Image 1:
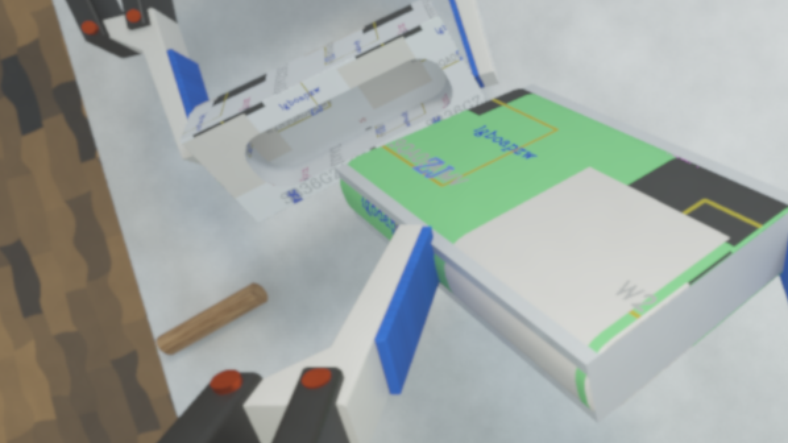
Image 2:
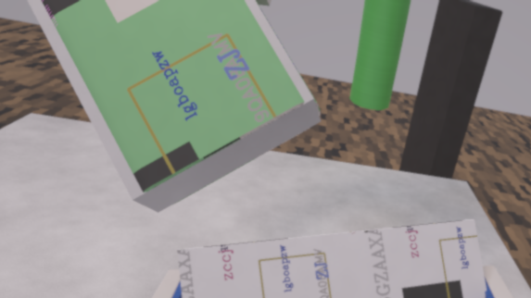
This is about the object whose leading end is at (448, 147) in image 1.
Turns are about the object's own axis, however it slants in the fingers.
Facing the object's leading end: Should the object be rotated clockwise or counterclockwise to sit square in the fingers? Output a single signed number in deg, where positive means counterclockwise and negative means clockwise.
8
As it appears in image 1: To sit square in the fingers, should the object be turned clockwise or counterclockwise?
Clockwise
